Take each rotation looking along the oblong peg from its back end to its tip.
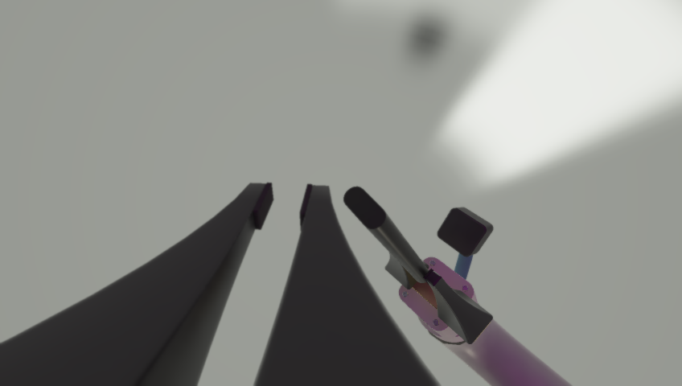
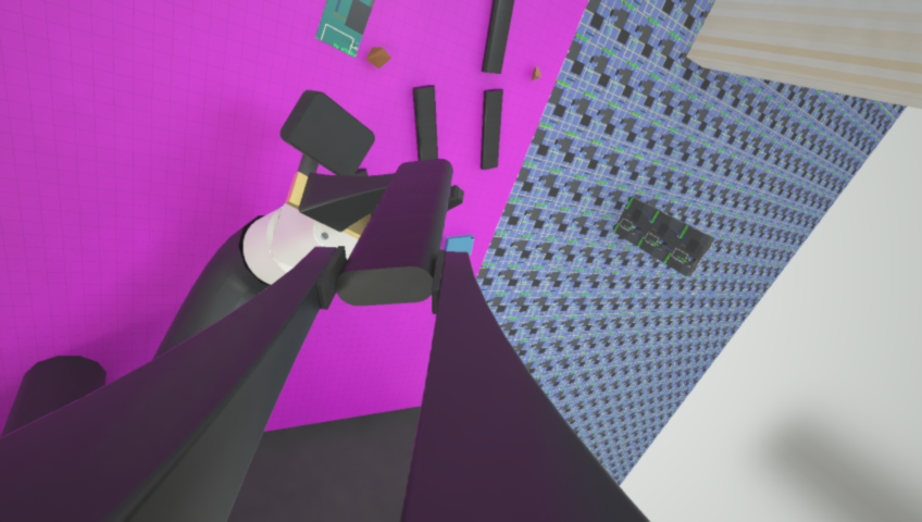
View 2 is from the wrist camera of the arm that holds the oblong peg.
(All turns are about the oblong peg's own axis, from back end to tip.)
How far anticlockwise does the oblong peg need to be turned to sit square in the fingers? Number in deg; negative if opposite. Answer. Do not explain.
-7
